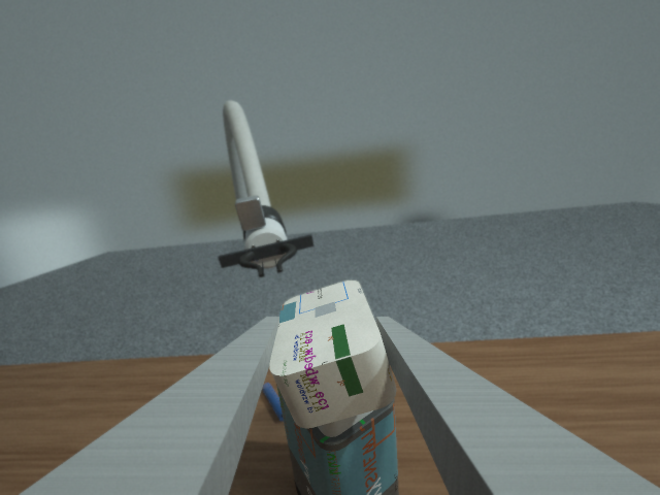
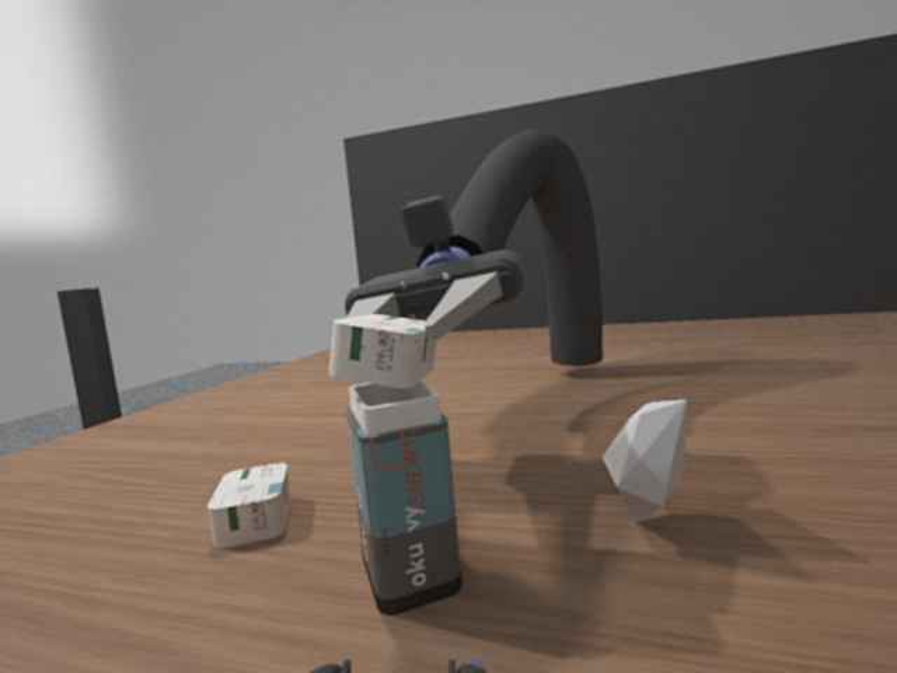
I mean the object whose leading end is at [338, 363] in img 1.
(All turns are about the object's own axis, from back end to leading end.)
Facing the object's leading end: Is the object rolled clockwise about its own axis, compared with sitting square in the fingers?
Yes
